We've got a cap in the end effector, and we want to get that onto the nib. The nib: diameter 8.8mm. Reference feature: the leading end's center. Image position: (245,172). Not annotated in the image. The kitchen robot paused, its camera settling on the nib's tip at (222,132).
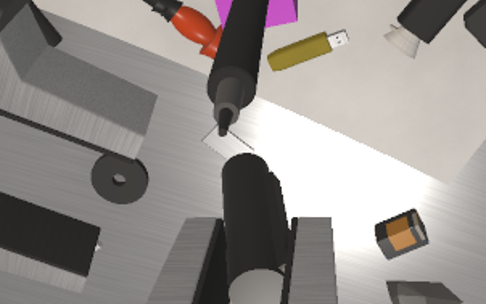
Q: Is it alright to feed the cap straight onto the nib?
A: Not yet. Tilt the cap's tail end 6.7° to the left, pivoting on its leading end. Shift the cap 7.9 mm to the left and 1.9 mm nearer to the camera. Then slide it straight on.
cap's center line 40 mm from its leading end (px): (257,274)
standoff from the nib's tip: 15.6 mm
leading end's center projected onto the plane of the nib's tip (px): (249,142)
